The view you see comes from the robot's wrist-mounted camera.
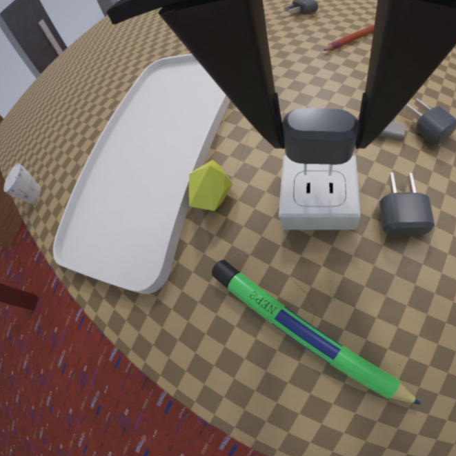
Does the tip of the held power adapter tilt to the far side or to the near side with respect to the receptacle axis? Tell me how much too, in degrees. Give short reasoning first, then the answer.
Tip at [317, 170]
30 mm back along its center line: [320, 133]
If it were straight, that would be at [317, 132]
The difference has a component of 0.6 px to the near side
At about 1.7 px/mm, that's 0.6 / 1.7 = 0.4 mm
Its back end leans asin(0.4 / 30) = 1° that way, so its tip points to the far side
Final answer: Far side, 1°
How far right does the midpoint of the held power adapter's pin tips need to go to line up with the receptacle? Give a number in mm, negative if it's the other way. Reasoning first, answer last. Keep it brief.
Tip at [317, 170], receptacle at [319, 187]
Gap along the axis ≈ 12.2 mm
Pushed straight in, it lands at [317, 182]
Its miss has a component of 2.0 px left
Scale that way ≈ 1.79 px/mm
Offset = 2.0 / 1.79 = 1.1 mm
Final answer: 1.1
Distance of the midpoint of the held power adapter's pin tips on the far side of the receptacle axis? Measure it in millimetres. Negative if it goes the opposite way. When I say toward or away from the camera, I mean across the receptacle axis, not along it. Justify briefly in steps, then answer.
Tip at [317, 170], receptacle at [319, 187]
Gap along the axis ≈ 12.2 mm
Pushed straight in, it lands at [317, 182]
Its miss has a component of 5.3 px to the far side
Scale that way ≈ 1.53 px/mm
Offset = 5.3 / 1.53 = 3.5 mm
Final answer: 3.5
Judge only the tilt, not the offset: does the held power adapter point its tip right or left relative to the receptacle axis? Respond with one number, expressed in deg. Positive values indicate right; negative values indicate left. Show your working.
Tip at [317, 170]
30 mm back along its center line: [320, 133]
If it were straight, that would be at [317, 132]
The difference has a component of 3.3 px right
At about 2.32 px/mm, that's 3.3 / 2.32 = 1.4 mm
Its back end leans asin(1.4 / 30) = 3° that way, so its tip points left
Final answer: -3
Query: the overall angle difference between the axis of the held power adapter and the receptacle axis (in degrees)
3°
